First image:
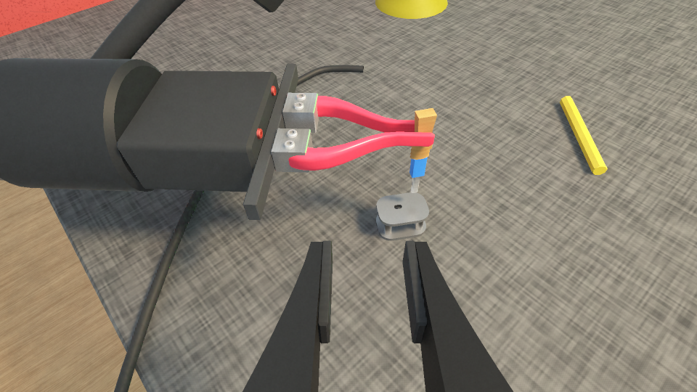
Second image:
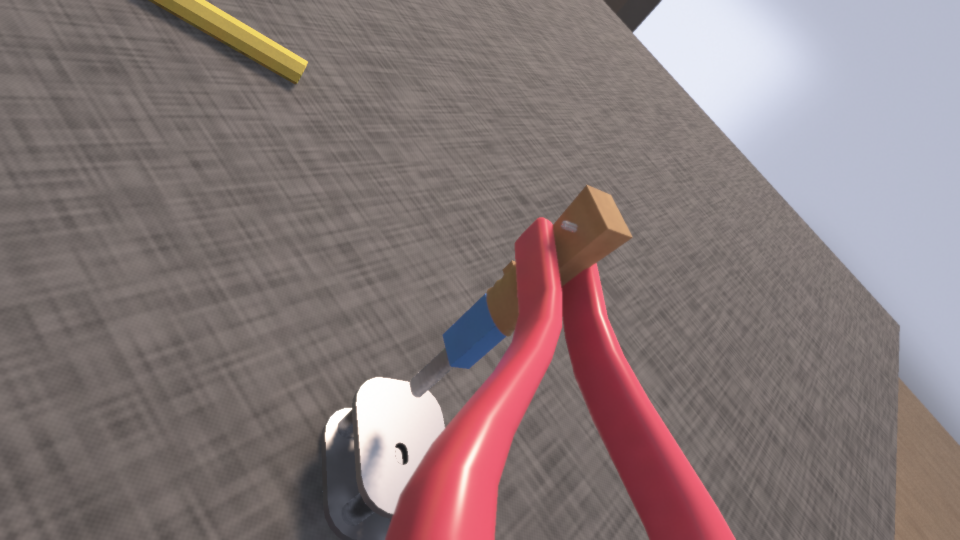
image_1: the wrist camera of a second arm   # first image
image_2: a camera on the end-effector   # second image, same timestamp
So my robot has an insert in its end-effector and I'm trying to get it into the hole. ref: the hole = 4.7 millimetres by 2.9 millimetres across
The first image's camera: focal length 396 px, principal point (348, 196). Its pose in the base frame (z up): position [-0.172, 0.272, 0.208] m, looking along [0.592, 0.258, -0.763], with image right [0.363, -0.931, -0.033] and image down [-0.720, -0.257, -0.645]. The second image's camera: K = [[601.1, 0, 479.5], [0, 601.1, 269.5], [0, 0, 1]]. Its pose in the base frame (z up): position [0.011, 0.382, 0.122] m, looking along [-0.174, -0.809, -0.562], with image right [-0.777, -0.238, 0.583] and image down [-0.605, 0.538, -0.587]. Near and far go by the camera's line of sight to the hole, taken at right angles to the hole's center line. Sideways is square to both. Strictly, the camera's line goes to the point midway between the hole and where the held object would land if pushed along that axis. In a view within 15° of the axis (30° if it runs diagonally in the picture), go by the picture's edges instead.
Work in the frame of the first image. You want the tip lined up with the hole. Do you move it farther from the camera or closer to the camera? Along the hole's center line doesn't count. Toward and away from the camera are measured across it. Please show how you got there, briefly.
The first image: tip at (414, 191), hole at (398, 206)
The second image: tip at (415, 388), hole at (401, 453)
Let g be the gap along the axis, d the offset away from the first image's camera, and s the offset to the right in the first image
s ≈ 8.5 mm
In the first image it looks 10.1 mm out along the axis: 0.63 g + 0.78 d - 0.02 s = 10.1
In the second image it looks 10.1 mm out along the axis: 0.63 g - 0.43 d + 0.65 s = 10.1
Solving: g = 10.5 mm, d = 4.7 mm
So: Closer
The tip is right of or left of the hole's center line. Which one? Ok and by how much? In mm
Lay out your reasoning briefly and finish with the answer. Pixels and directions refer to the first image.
Tip at (414, 191), hole at (398, 206)
Gap along the axis ≈ 10.5 mm
Pushed straight in, it lands at (412, 202)
Its miss has a component of 14.0 px right
Scale that way ≈ 1.64 px/mm
Offset = 14.0 / 1.64 = 8.5 mm
So: Right, 8.5 mm
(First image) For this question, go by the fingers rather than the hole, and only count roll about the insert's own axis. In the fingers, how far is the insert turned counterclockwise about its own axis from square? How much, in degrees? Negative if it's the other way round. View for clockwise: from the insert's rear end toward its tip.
+17
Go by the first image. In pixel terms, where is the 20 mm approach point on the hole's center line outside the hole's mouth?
(400, 185)
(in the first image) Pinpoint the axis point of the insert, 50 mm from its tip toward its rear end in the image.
(424, 126)
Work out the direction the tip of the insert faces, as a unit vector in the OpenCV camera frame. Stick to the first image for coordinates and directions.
[0.03, 0.64, 0.76]
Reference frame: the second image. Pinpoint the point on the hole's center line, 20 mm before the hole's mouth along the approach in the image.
(454, 410)
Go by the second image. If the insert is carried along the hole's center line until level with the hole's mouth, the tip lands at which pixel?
(390, 411)
